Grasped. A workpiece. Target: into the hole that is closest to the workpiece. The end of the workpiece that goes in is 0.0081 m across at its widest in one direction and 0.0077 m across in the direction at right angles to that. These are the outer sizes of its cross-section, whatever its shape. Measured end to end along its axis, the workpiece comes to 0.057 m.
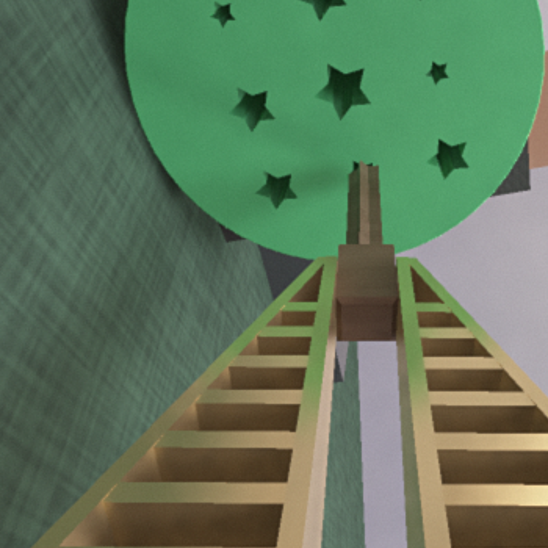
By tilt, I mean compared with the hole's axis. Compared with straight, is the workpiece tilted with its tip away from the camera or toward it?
It's tilted with its tip toward the camera.

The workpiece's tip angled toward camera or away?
toward

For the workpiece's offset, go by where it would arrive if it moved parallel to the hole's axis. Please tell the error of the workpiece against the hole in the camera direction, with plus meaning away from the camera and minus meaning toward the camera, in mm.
-2 mm

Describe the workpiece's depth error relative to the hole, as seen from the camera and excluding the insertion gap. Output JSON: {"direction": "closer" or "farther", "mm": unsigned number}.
{"direction": "closer", "mm": 2}

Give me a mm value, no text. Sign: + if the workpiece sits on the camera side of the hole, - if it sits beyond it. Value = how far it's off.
2

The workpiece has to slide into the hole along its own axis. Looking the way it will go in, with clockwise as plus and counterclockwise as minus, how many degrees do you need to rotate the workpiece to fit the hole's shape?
-11.7°

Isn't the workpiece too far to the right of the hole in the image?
Yes

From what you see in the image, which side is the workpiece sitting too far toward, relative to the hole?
The right

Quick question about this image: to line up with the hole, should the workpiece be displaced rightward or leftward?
It should be displaced leftward.
